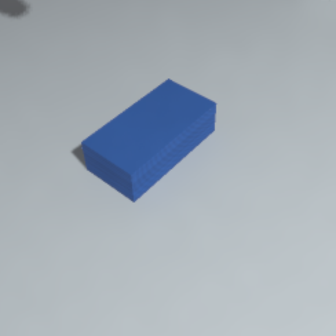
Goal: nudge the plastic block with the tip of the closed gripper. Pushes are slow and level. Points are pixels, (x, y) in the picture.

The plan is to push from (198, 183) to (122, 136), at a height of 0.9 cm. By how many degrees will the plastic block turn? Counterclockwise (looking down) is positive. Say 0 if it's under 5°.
-54
